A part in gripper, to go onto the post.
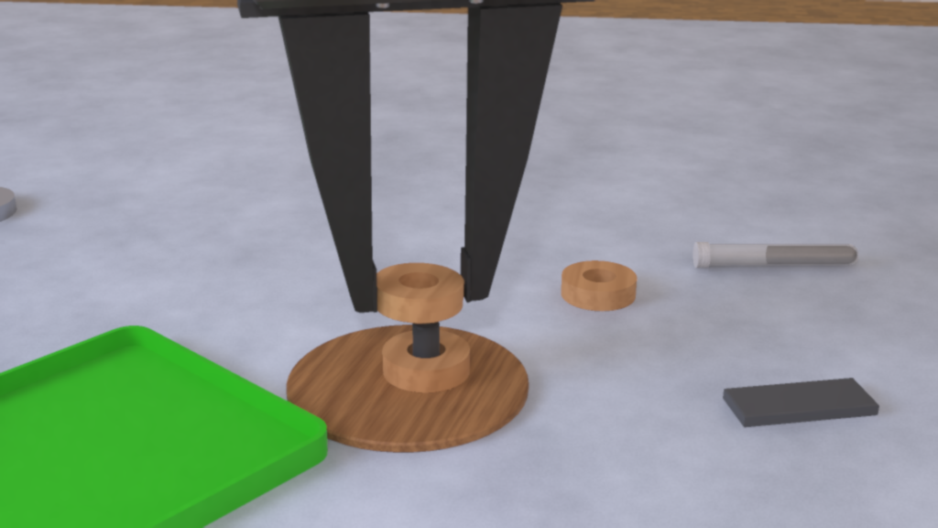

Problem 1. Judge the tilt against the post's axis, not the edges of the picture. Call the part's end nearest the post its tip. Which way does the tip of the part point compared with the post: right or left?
Left
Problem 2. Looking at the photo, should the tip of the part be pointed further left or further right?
It should be pointed further right.
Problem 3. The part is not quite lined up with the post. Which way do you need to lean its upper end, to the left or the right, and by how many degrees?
To the left, 2°
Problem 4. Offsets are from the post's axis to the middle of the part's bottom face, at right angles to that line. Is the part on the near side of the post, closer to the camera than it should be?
Yes
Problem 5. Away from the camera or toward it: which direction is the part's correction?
Away from the camera.
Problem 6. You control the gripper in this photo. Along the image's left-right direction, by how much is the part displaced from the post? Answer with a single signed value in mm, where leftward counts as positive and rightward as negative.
+3.2 mm
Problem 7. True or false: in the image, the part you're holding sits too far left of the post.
True
